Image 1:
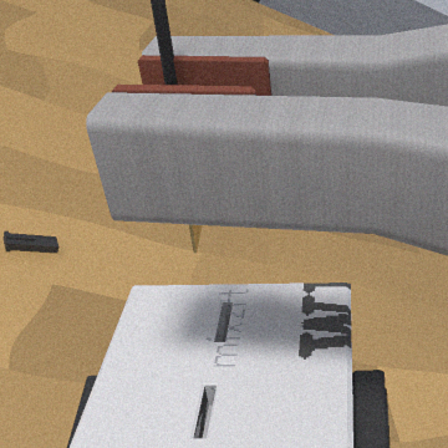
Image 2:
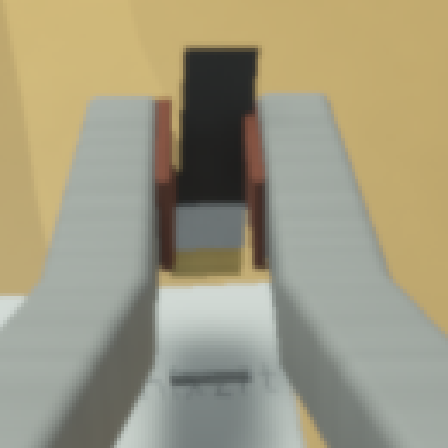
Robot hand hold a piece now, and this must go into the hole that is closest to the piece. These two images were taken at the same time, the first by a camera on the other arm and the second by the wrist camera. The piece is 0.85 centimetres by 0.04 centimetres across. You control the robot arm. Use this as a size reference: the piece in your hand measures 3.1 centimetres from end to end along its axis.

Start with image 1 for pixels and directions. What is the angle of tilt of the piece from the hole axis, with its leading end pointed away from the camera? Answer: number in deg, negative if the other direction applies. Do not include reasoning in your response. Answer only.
-5
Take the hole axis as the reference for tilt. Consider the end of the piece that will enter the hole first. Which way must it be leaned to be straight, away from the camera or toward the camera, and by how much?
Away from the camera, 5°
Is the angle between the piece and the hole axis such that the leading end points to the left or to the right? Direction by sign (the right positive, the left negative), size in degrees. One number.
-1
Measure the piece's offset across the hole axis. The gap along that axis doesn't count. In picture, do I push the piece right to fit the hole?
Yes
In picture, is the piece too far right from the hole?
No
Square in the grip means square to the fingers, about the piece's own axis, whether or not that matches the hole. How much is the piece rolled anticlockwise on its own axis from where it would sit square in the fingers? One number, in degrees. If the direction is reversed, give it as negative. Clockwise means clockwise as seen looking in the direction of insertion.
8
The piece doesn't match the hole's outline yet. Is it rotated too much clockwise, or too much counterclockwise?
It's rotated too much counterclockwise.
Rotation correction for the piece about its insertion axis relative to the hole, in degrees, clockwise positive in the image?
+5
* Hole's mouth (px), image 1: (223,320)
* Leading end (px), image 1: (198,238)
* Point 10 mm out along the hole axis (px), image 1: (213,262)
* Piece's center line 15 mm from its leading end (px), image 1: (179,125)
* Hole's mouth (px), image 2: (209,376)
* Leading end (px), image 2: (205,275)
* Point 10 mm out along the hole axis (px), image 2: (206,310)
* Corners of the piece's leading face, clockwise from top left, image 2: (170,275), (240,272), (241,275), (170,277)
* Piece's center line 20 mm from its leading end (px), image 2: (216,129)
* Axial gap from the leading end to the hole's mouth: 13.7 mm
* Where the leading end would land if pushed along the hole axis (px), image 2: (209,366)
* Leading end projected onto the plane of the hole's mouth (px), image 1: (213,319)
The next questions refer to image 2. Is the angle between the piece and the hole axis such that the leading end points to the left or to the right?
Left
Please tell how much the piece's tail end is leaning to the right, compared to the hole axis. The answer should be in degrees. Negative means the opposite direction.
5
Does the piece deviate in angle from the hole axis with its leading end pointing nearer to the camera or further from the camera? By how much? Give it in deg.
0°
